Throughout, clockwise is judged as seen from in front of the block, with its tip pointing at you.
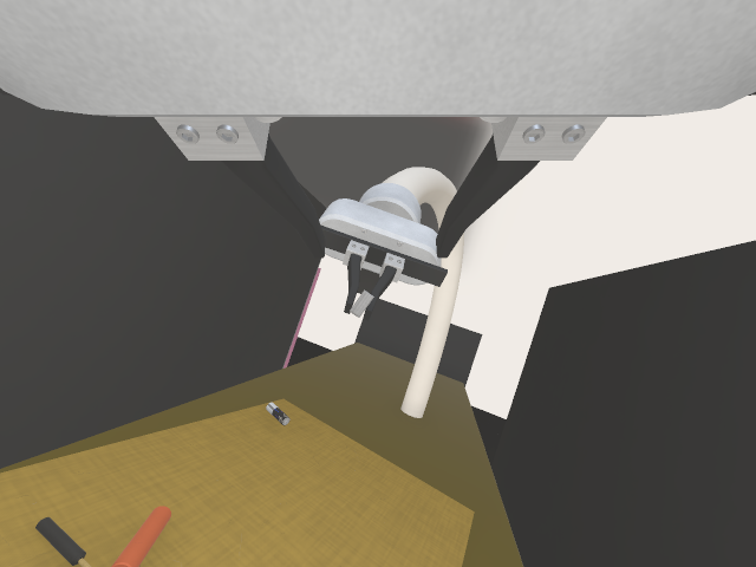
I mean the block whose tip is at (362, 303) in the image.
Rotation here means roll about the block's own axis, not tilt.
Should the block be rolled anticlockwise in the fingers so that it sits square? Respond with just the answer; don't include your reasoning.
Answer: Yes
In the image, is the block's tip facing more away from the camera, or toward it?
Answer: Toward
